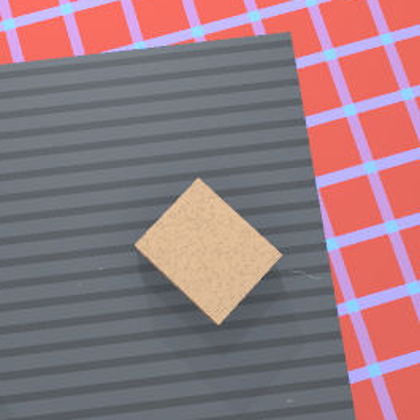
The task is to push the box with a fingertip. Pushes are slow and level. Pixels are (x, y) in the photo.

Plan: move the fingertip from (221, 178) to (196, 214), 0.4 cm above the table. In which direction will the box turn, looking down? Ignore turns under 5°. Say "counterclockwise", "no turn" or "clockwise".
counterclockwise

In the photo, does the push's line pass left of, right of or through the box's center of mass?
Left of it

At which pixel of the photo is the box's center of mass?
(206, 251)

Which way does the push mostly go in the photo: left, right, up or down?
down
